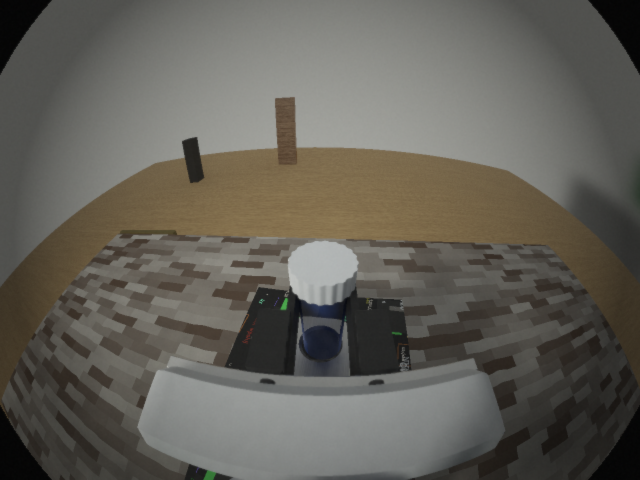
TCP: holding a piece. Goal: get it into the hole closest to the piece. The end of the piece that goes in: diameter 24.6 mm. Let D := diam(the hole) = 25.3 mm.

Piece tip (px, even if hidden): [322, 343]
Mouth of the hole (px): [320, 343]
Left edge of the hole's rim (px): [301, 342]
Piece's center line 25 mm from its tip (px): [322, 323]
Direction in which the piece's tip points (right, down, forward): [0.00, 0.83, 0.56]
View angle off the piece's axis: 29°
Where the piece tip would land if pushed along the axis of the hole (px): [322, 344]
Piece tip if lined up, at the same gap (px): [320, 343]
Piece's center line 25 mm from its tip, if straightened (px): [322, 323]
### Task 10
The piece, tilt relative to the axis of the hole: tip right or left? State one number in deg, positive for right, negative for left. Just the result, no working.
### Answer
0
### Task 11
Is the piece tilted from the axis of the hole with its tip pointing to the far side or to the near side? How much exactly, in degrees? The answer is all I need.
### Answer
0°
